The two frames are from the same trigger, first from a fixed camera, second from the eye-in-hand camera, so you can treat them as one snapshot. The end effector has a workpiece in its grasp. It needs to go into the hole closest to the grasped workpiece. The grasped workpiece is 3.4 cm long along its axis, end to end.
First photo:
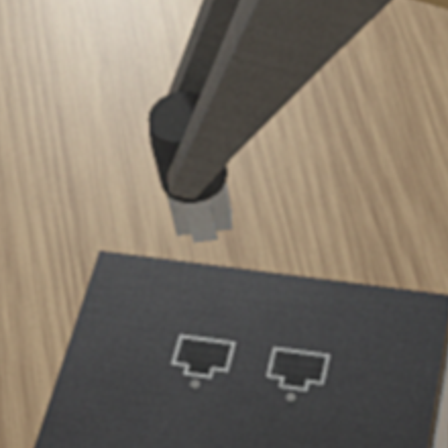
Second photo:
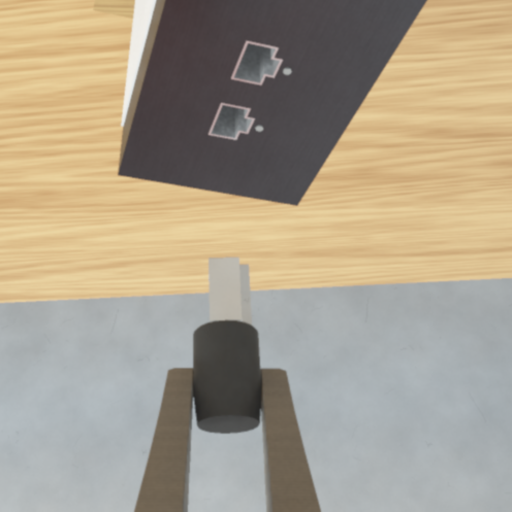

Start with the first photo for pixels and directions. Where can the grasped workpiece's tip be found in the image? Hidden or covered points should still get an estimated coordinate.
[204, 220]

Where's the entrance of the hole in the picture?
[203, 353]

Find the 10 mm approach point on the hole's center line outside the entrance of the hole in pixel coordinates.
[199, 328]

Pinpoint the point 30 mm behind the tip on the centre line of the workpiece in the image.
[183, 130]

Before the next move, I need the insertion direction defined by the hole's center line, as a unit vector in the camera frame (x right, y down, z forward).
[0.02, 0.65, 0.76]

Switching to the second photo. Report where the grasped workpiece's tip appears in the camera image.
[223, 269]

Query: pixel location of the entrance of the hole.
[229, 121]

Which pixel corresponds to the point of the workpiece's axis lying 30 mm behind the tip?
[227, 402]

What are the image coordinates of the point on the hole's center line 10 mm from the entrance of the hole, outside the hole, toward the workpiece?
[228, 151]

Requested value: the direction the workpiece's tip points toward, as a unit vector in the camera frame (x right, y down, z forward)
[-0.02, -0.84, 0.54]

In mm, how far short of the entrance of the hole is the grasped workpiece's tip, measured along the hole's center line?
47.4 mm

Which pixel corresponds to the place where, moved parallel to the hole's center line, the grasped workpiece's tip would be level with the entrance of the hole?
[224, 110]

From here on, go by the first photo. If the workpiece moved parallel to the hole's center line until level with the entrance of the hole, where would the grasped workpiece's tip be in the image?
[223, 347]

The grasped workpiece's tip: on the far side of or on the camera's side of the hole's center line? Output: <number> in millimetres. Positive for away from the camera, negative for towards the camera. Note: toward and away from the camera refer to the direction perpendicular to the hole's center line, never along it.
0.7

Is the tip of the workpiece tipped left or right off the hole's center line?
right

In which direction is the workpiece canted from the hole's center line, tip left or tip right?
right

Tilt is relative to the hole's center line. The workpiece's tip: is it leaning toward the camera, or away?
away

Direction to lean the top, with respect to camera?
Away from the camera.

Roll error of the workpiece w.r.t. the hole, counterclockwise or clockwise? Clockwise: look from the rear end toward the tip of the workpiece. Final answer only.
counterclockwise
